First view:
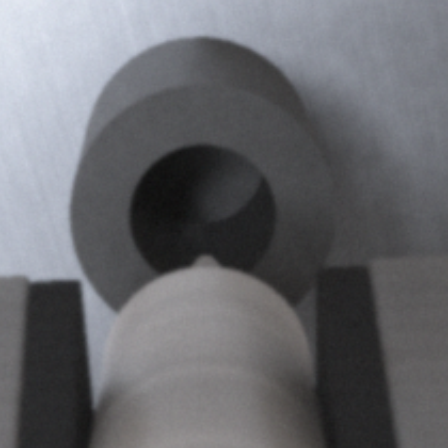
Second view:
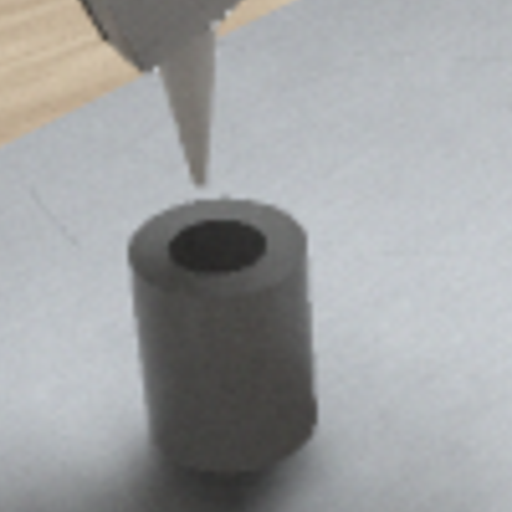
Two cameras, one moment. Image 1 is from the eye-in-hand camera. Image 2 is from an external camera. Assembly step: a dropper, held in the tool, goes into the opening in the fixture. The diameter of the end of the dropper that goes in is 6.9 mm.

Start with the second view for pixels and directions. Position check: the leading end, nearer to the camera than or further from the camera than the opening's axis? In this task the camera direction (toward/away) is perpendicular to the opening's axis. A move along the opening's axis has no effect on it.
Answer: Nearer

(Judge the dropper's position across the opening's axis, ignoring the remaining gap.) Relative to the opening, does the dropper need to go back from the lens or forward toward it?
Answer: Back from the lens, 0.6 mm.
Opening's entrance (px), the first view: (202, 217)
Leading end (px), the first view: (205, 266)
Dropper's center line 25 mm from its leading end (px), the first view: (207, 411)
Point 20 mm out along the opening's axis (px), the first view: (208, 304)
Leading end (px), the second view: (200, 183)
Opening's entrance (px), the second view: (217, 246)
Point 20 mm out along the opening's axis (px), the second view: (201, 57)
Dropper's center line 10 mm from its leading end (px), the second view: (189, 88)
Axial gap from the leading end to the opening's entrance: 7.4 mm
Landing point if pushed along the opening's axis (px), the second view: (206, 250)
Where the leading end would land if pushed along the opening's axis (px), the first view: (204, 236)

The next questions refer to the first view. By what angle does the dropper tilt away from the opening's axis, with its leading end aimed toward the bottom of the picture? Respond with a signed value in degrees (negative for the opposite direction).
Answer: -1
